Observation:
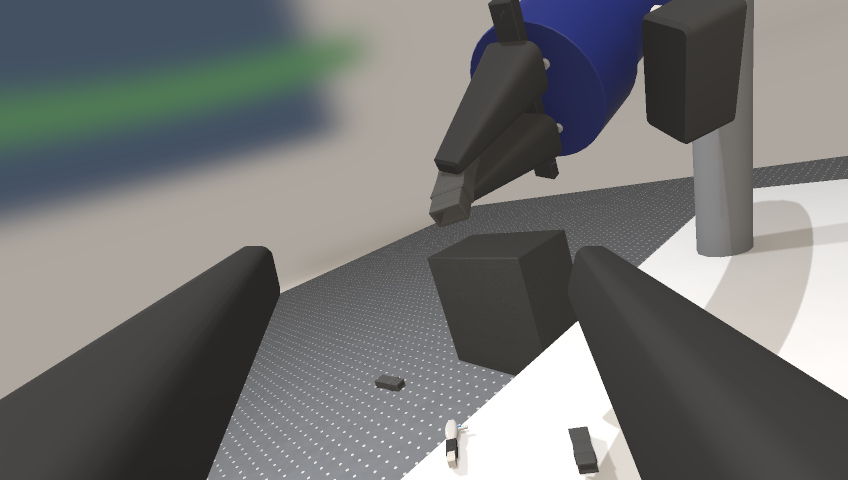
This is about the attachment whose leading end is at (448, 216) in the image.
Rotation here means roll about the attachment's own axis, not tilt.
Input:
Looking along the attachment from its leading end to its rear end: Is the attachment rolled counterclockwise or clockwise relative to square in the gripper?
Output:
Counterclockwise
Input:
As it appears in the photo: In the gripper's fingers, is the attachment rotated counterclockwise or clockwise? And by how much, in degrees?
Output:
10° counterclockwise
